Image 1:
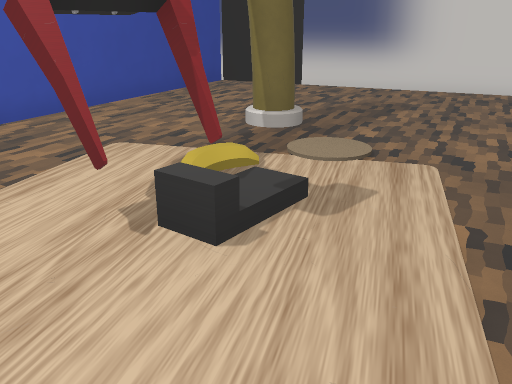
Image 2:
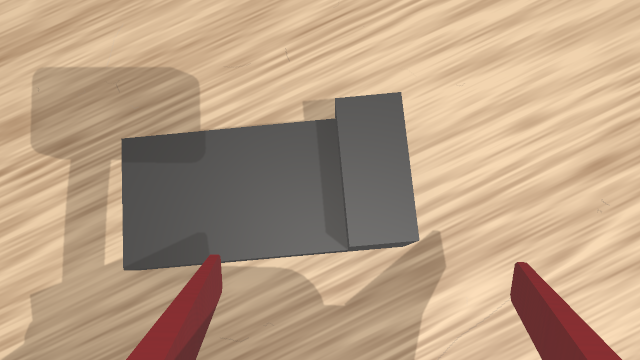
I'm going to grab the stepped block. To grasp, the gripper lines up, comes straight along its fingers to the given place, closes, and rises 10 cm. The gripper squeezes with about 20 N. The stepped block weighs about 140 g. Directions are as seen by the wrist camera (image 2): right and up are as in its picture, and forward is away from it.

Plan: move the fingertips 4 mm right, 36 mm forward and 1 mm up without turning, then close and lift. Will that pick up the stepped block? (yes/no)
no
